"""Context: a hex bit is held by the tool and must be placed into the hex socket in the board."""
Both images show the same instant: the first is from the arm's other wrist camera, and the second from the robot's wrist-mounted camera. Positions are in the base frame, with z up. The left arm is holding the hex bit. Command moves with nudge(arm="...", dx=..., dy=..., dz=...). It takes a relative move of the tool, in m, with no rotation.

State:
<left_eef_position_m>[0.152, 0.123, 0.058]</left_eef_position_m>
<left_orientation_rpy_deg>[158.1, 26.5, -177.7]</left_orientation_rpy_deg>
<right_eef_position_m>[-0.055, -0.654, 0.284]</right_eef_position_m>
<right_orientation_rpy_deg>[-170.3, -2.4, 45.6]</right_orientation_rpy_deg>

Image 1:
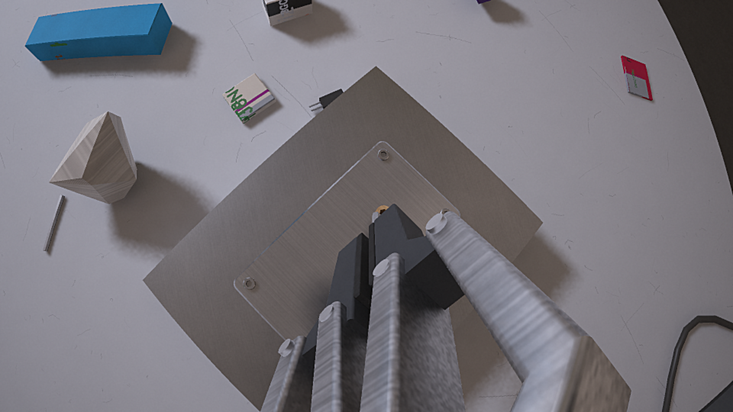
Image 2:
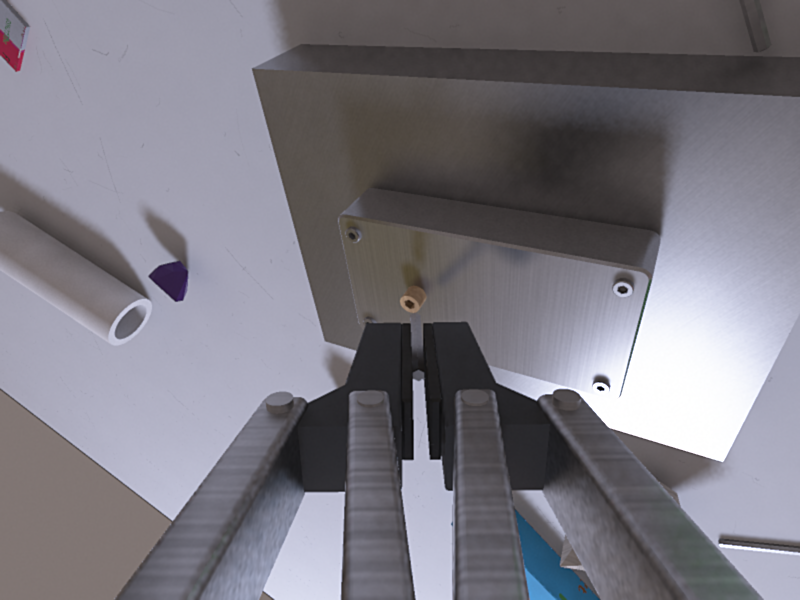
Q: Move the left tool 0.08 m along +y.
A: nudge(arm="left", dx=0.000, dy=0.080, dz=0.000)
